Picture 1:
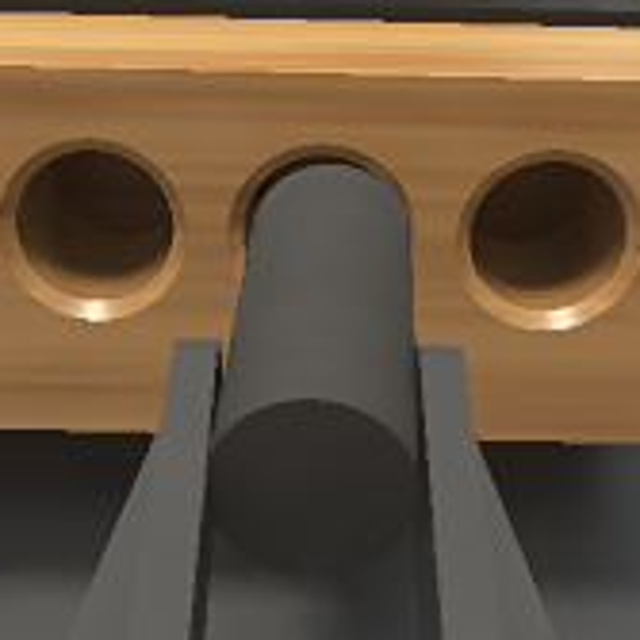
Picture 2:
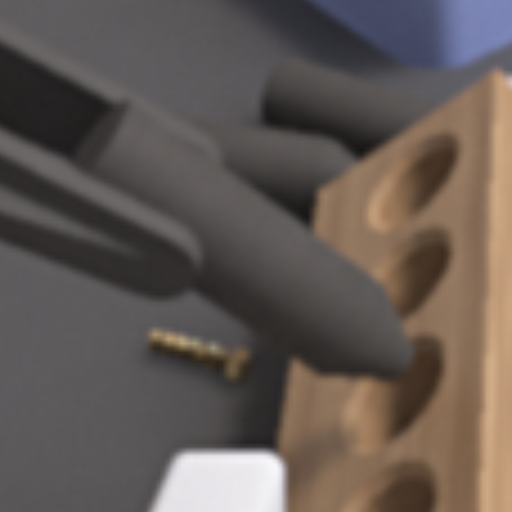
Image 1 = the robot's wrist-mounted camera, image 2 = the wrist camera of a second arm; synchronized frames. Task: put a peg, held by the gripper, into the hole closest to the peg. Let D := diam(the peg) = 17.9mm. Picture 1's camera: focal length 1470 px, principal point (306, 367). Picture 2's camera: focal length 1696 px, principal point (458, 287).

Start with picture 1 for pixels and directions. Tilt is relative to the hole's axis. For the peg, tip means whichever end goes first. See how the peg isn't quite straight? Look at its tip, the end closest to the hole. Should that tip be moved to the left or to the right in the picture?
Left
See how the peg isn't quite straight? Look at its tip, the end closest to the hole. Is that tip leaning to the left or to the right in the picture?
Right
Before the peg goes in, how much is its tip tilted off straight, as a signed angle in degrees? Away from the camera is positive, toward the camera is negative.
-7.0°
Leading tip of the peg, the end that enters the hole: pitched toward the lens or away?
Toward the lens
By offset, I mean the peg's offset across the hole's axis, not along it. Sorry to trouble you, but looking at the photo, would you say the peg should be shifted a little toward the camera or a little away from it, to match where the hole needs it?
away
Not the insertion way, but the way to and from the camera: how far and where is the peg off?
6.1 mm too close to the camera
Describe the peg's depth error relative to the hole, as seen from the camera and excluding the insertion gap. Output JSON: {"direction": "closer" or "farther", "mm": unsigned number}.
{"direction": "closer", "mm": 6.1}
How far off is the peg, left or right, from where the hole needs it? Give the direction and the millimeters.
1.7 mm right
